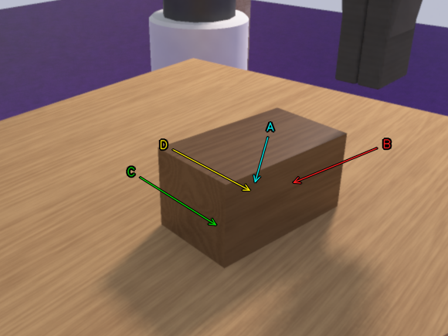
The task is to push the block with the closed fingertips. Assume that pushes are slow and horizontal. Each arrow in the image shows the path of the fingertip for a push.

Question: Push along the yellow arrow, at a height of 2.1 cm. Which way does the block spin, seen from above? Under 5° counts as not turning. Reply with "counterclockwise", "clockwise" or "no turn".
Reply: counterclockwise
